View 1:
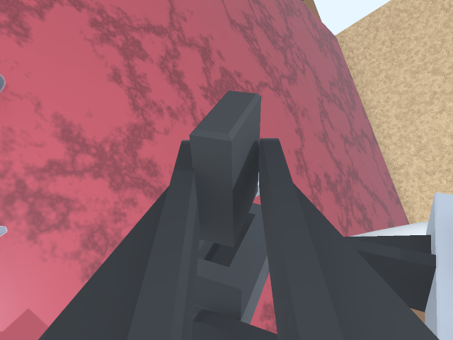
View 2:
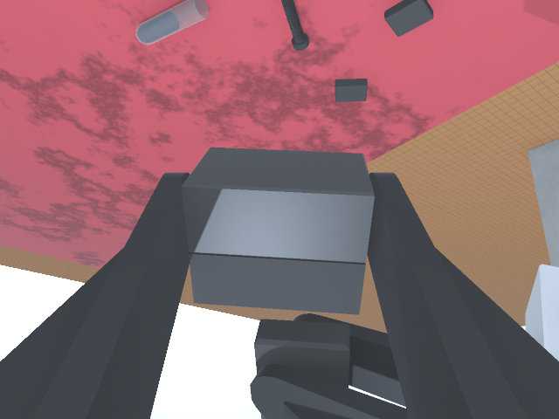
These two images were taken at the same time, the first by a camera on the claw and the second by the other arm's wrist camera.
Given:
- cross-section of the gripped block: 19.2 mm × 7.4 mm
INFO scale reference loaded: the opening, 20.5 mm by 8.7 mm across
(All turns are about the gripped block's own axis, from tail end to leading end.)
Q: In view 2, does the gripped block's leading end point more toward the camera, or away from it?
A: toward

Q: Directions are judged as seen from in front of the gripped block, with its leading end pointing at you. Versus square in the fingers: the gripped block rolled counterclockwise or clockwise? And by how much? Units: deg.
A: 19 degrees counterclockwise

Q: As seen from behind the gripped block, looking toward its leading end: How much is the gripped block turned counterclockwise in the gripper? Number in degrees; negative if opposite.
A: -19

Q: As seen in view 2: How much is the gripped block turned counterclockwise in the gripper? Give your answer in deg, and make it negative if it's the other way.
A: 19

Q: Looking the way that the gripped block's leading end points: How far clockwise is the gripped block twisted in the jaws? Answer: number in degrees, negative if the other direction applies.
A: 19
